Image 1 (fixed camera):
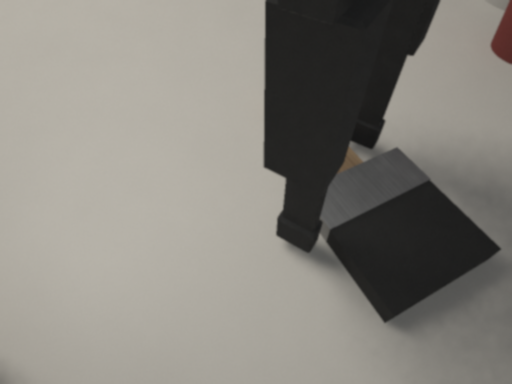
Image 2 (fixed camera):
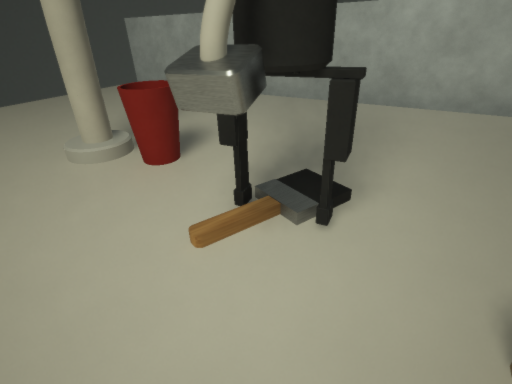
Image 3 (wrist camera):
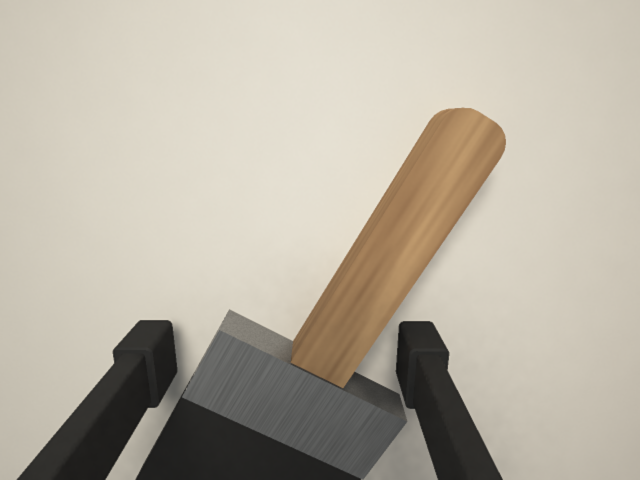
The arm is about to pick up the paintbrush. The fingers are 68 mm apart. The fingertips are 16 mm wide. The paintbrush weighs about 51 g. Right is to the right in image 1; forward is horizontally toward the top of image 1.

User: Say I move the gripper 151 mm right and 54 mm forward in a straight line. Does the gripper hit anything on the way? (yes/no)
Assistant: yes
